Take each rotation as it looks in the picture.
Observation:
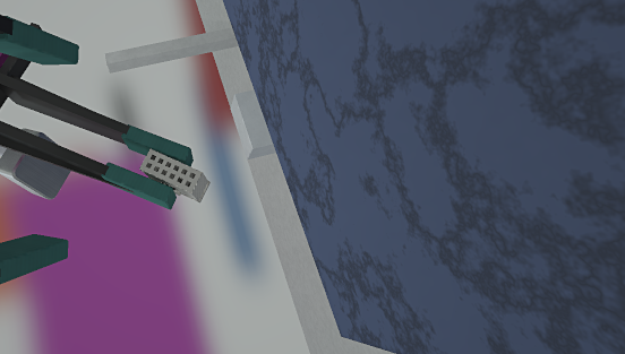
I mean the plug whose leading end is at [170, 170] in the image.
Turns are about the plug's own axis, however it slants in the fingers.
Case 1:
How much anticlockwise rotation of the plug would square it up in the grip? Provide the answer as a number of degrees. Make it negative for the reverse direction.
4.6
